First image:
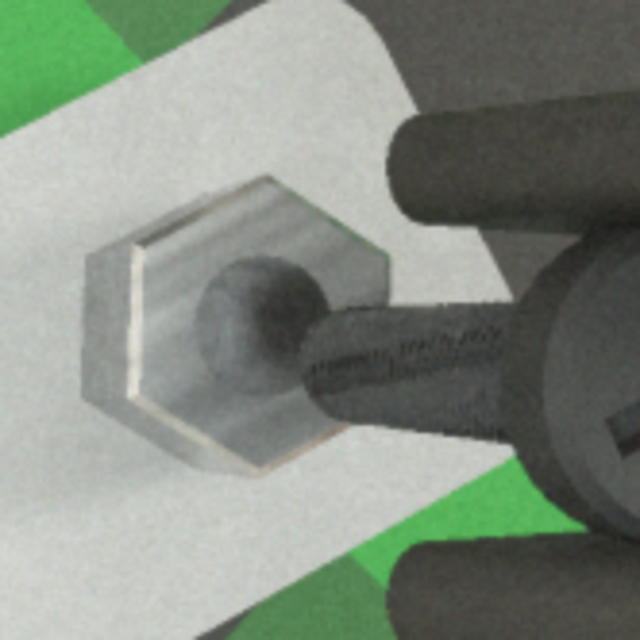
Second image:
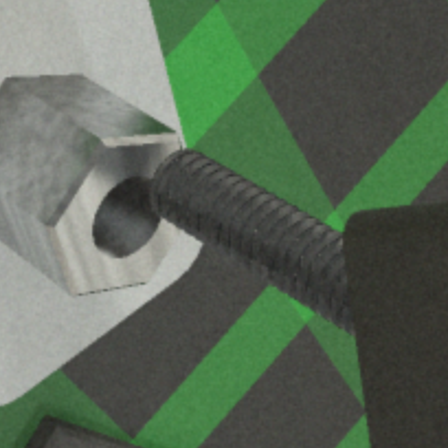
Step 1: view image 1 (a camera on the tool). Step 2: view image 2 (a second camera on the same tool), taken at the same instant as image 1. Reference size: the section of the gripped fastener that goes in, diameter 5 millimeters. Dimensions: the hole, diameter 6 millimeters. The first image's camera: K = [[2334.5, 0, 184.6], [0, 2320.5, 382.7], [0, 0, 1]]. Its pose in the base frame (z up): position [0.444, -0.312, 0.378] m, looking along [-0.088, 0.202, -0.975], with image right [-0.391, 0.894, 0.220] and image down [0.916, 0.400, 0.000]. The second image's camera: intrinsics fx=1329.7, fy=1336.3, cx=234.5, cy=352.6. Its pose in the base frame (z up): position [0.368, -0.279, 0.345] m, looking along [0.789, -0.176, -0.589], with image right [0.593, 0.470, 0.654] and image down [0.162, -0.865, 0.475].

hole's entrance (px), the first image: (263, 326)
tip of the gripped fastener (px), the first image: (354, 364)
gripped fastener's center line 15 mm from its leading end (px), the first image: (485, 371)
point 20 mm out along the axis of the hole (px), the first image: (415, 312)
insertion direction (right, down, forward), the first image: [-0.22, 0.00, 0.98]
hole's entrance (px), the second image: (128, 217)
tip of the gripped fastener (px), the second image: (176, 182)
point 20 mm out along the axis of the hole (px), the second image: (339, 362)
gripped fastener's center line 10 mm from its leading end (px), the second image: (282, 245)
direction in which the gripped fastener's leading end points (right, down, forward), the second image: [-0.67, -0.46, 0.58]
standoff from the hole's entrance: 2.1 mm
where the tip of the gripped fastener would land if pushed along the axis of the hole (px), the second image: (155, 169)
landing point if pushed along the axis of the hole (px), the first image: (339, 365)
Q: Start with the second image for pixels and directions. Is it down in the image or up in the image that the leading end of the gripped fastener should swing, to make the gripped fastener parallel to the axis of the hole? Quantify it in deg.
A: 1° up
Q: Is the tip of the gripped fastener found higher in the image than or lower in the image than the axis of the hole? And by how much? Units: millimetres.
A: 3.6 mm higher
